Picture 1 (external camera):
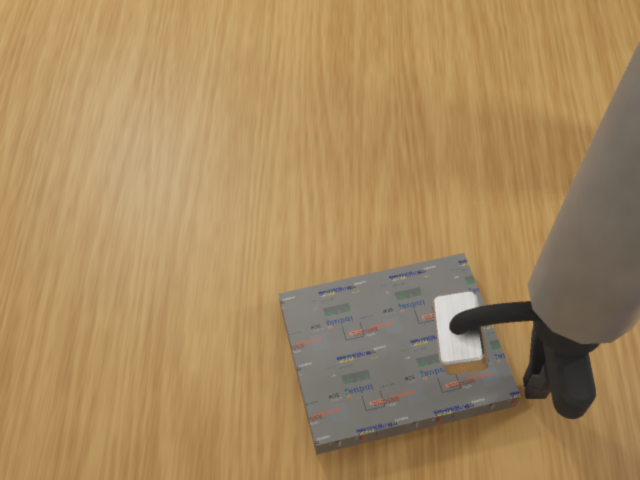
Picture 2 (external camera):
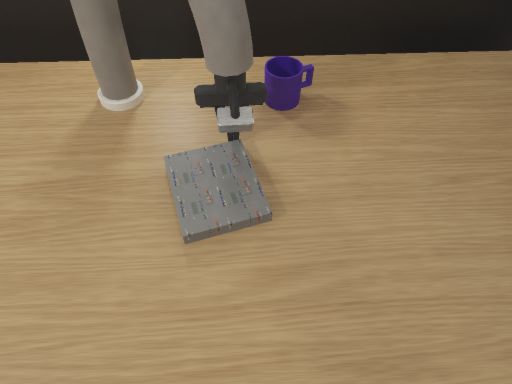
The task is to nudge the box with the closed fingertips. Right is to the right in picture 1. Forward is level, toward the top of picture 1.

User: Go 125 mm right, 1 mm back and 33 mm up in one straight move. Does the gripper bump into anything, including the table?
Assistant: No
